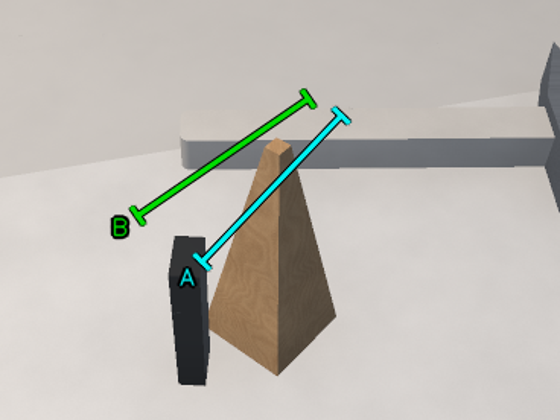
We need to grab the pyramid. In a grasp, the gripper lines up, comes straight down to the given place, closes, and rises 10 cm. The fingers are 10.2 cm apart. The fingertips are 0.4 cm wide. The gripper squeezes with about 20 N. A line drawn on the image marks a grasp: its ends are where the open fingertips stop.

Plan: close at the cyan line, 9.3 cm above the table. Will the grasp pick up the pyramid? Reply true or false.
true
